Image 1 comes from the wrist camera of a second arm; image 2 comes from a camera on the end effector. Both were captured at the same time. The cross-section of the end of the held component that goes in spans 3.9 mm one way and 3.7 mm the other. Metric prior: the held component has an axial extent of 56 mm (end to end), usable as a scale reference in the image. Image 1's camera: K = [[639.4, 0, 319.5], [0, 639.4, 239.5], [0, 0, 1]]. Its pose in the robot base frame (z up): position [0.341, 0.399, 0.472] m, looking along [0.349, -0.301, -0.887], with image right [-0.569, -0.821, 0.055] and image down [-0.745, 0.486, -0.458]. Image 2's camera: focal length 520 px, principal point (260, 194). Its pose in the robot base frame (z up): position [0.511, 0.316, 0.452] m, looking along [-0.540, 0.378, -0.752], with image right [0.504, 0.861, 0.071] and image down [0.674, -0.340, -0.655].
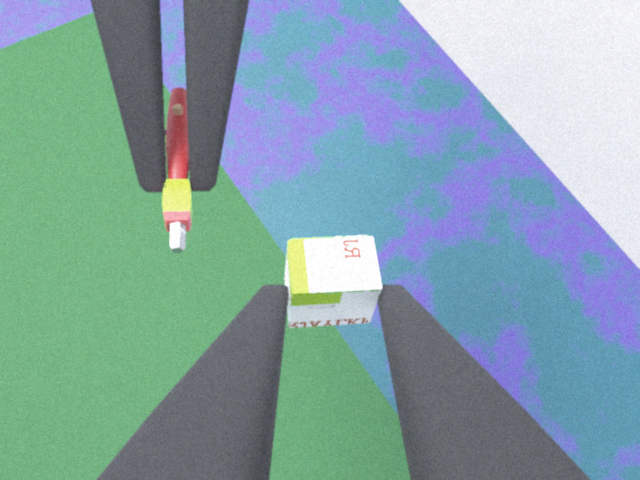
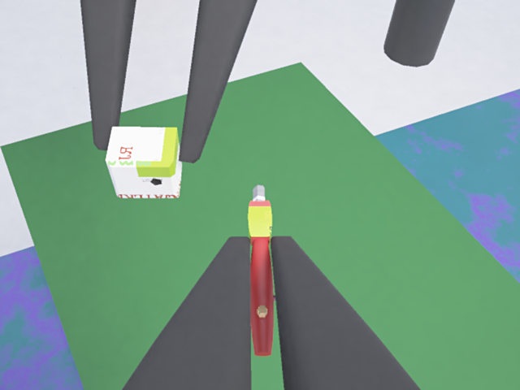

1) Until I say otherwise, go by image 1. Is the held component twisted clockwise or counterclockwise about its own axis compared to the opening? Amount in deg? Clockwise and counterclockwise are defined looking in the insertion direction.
Hard to tell from this view: somewhere between 2° clockwise and 28° counterclockwise. I'd look again from closer, or from another side.

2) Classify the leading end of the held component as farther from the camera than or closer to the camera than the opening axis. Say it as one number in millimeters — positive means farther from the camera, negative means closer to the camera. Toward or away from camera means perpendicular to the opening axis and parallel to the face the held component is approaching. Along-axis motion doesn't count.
-0.9

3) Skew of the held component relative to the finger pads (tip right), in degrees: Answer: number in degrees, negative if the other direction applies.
0
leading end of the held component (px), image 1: (177, 250)
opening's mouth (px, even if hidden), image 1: (310, 253)
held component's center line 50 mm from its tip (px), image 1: (179, 105)
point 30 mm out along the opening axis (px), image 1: (300, 163)
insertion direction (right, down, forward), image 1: [0.11, 0.85, -0.52]
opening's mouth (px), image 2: (156, 181)
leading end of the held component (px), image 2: (259, 187)
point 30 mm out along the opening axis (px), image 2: (146, 261)
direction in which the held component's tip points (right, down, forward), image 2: [-0.02, -0.80, 0.59]
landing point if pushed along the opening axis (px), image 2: (258, 181)
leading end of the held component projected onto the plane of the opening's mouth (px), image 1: (177, 258)
